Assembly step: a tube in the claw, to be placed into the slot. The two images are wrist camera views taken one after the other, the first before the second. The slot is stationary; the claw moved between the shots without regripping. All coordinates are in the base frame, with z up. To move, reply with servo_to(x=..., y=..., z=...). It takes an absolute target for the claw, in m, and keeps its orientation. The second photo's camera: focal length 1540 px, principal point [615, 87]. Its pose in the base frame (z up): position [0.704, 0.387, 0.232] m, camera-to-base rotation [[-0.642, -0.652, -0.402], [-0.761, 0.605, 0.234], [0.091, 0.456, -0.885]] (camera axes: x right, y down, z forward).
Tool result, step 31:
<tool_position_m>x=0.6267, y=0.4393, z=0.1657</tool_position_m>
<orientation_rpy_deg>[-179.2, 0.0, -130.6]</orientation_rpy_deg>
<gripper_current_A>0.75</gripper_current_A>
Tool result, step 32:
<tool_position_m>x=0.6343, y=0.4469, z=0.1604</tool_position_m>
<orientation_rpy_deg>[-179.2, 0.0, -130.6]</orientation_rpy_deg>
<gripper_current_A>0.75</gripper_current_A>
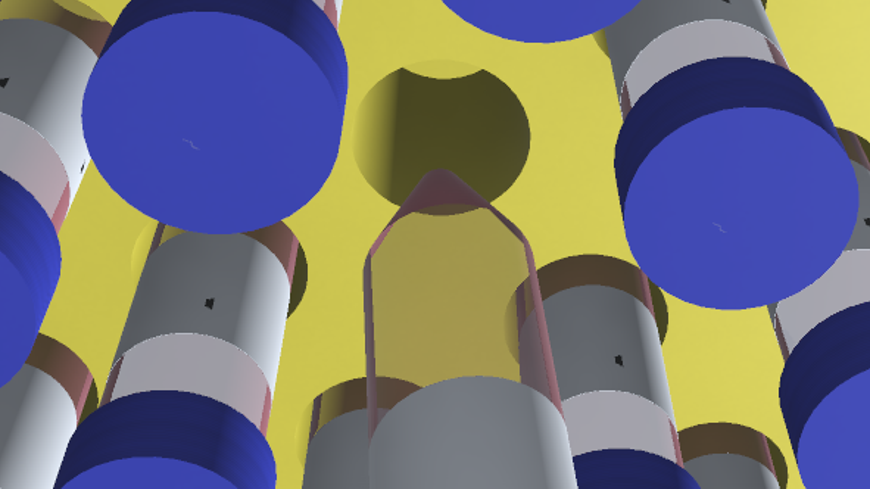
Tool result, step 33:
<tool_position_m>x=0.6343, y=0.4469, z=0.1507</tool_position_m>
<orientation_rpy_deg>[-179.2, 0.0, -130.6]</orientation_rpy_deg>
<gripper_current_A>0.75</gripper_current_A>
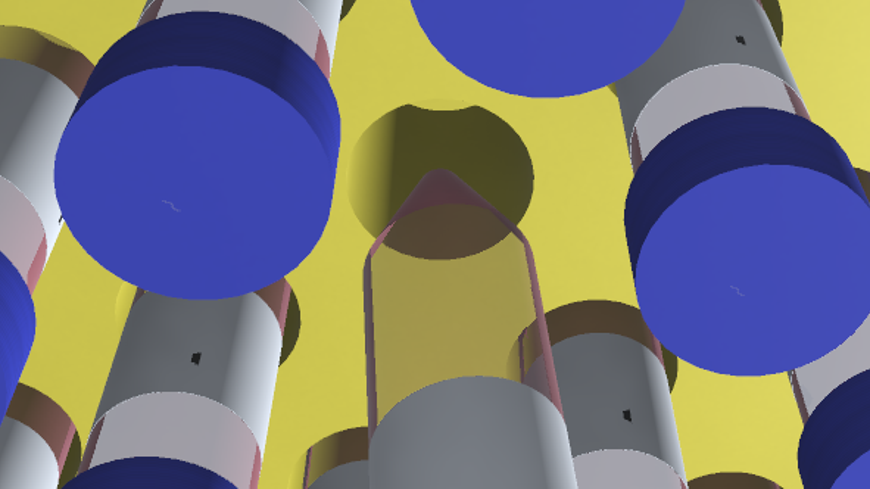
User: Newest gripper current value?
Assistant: 0.75 A
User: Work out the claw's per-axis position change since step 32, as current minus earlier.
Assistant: x=0.0000, y=0.0000, z=-0.0097
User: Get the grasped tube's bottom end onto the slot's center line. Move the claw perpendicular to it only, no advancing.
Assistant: servo_to(x=0.6332, y=0.4479, z=0.1507)
